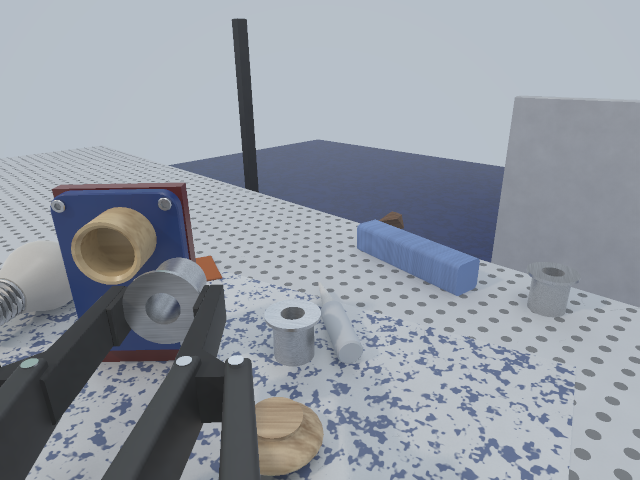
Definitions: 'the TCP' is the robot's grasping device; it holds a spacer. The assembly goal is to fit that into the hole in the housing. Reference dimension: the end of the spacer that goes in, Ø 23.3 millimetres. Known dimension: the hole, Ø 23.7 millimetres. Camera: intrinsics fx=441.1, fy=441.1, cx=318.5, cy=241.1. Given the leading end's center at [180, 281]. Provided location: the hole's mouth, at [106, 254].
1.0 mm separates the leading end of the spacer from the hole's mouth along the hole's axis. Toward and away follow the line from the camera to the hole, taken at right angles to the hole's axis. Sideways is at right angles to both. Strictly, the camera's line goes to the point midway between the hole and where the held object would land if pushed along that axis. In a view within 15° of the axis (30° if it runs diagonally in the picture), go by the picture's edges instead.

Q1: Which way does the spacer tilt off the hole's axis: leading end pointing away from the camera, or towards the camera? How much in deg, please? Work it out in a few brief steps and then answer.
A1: If it were straight, the spacer would be seen about 32° from end-on
It's seen about 27° from end-on
Its rear end leans 32 - 27 = 5° towards the camera, so its leading end points away from the camera
Answer: Away, 5°

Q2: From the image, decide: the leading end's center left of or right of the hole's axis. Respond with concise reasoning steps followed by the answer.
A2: Leading end at [180, 281], hole at [106, 254]
Gap along the axis ≈ 1.0 mm
Pushed straight in, it lands at [181, 280]
Its miss has a component of 75.0 px right
Scale that way ≈ 2.31 px/mm
Offset = 75.0 / 2.31 = 32.5 mm
Answer: Right
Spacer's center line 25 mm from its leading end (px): [164, 306]
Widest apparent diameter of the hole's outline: 57 px
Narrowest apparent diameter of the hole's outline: 46 px
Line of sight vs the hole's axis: 34°
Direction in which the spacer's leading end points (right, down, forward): [-0.04, -0.31, 0.95]
